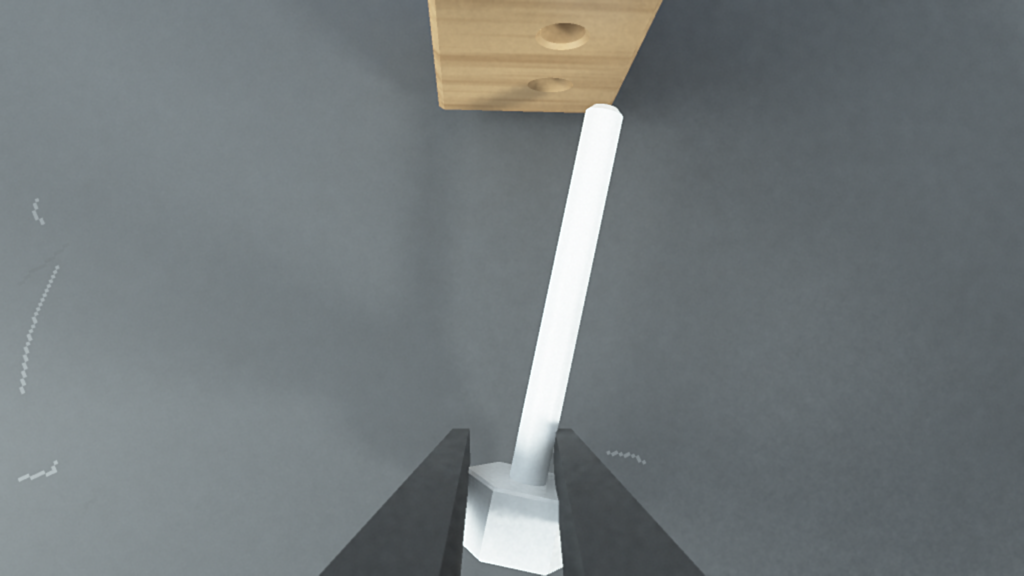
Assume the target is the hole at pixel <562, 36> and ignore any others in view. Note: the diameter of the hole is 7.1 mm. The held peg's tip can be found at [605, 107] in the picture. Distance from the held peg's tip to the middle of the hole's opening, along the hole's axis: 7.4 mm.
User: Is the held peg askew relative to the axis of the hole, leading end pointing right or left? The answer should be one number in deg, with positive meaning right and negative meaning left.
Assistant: 13
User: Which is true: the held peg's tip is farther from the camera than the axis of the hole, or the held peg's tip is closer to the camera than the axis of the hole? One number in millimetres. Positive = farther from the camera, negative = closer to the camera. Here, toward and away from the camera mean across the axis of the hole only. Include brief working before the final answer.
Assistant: Leading end at [605, 107], hole at [562, 36]
Gap along the axis ≈ 7.4 mm
Pushed straight in, it lands at [604, 66]
Its miss has a component of 31.7 px farther from the camera
Scale that way ≈ 2.86 px/mm
Offset = 31.7 / 2.86 = 11.1 mm
=> 11.1
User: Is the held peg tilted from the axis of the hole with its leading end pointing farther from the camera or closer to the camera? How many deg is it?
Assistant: Closer, 6 degrees
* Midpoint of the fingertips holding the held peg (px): [512, 446]
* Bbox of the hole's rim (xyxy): [540, 25, 585, 47]
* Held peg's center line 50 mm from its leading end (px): [545, 397]
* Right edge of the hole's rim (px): [585, 35]
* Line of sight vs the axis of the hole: 62 degrees
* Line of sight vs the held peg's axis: 74 degrees
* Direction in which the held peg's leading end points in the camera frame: [0.21, -0.98, 0.02]
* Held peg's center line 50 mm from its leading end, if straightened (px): [611, 406]
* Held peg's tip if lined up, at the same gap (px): [563, 81]
